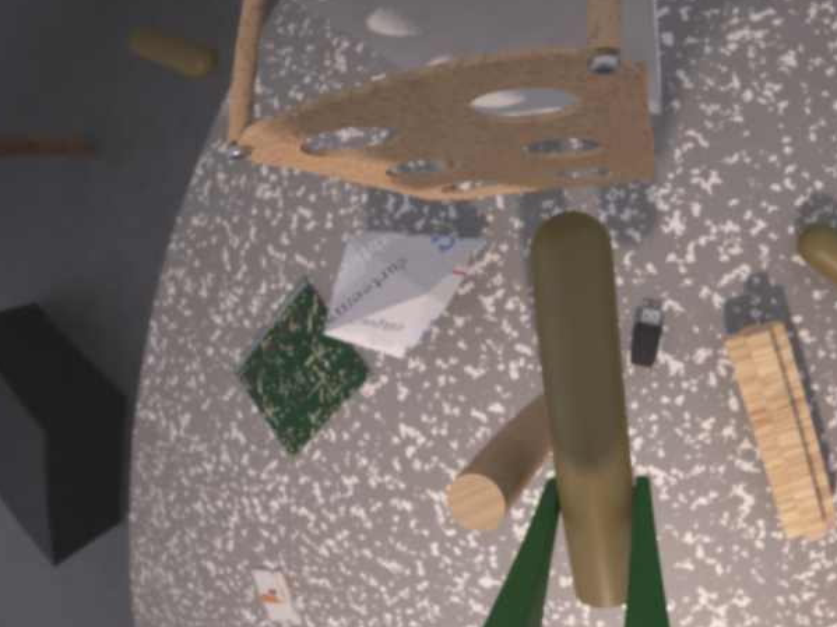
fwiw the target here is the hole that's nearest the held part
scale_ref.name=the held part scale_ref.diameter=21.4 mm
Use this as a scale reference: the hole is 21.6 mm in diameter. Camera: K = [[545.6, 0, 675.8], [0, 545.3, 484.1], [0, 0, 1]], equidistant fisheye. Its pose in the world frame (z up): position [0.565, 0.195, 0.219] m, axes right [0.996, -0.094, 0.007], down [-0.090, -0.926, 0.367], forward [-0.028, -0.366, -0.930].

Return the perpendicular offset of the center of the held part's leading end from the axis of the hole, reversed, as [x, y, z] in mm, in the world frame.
[-1.0, 0.1, 0.2]
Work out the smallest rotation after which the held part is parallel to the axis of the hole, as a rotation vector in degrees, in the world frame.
[0, 0, -3]
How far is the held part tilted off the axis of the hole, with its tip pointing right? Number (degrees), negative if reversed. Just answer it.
-2.8
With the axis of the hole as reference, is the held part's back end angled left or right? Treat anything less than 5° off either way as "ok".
ok
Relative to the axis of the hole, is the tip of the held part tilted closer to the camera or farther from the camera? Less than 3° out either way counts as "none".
none
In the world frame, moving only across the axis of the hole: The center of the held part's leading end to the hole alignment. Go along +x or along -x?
-x
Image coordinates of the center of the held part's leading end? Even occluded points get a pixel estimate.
(567, 212)
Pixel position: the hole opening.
(562, 149)
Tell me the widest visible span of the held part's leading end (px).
17 px
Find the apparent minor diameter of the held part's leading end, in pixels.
2 px
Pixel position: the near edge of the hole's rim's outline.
(562, 138)
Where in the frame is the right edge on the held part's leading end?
(576, 211)
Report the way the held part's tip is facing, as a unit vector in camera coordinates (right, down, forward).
[-0.07, -0.93, -0.36]
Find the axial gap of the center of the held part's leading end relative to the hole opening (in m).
0.017 m
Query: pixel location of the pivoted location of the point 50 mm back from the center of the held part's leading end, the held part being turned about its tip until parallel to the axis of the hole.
(576, 401)
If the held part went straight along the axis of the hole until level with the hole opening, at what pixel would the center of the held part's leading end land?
(566, 149)
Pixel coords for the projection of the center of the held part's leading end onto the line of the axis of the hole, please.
(563, 212)
